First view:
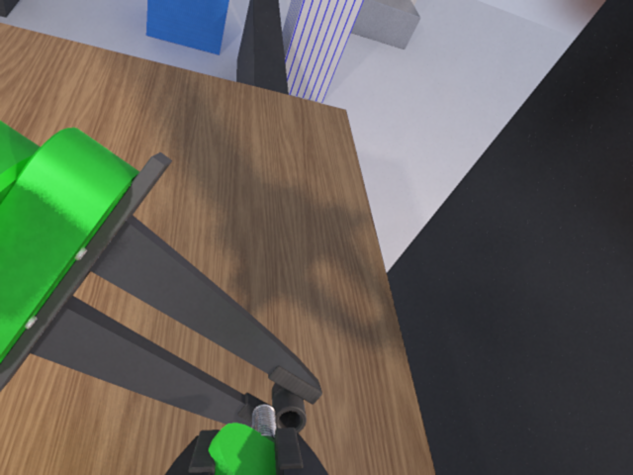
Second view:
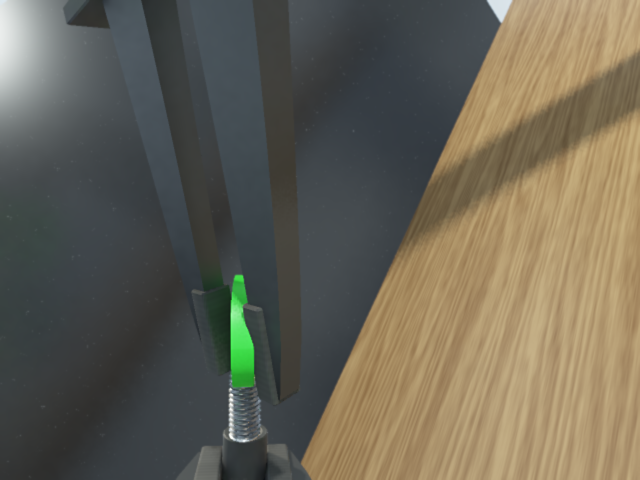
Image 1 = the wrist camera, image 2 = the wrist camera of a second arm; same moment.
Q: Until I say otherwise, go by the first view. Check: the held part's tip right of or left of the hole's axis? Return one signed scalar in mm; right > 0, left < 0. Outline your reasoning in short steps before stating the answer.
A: Tip at (263, 414), hole at (289, 421)
Gap along the axis ≈ 6.1 mm
Pushed straight in, it lands at (263, 405)
Its miss has a component of 25.2 px left
Scale that way ≈ 2.23 px/mm
Offset = 25.2 / 2.23 = 11.3 mm
Answer: -11.3
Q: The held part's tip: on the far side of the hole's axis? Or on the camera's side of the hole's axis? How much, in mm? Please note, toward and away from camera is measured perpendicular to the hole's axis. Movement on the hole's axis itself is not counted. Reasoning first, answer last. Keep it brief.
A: The first view: tip at (263, 414), hole at (289, 421)
The second view: tip at (245, 434), hole at (245, 431)
Let g be the gap along the axis, d the offset away from the first view's camera, and s the offset to the right in the first view
s ≈ -11.3 mm
In the first view it looks -4.5 mm out along the axis: 0.61 g + 0.79 d + 0.03 s = -4.5
In the second view it looks -1.1 mm out along the axis: 0.9 g + 0.28 d + 0.33 s = -1.1
Solving: g = 6.0 mm, d = -9.9 mm
Answer: 9.9 mm to the camera's side
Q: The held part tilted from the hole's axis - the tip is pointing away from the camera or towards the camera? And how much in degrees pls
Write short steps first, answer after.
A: Tip at (263, 414)
30 mm back along its center line: (264, 462)
If it were straight, that would be at (264, 466)
The difference has a component of 3.9 px towards the camera
At about 2.28 px/mm, that's 3.9 / 2.28 = 1.7 mm
Its rear end leans asin(1.7 / 30) = 3° that way, so its tip points away from the camera
Answer: 3° away
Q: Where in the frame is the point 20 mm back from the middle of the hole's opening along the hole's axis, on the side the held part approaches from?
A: (292, 453)
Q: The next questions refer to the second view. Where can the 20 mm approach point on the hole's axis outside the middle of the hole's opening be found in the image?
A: (248, 375)
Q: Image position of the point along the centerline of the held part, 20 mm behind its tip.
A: (244, 373)
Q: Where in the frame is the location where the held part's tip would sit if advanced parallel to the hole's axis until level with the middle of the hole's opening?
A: (244, 453)
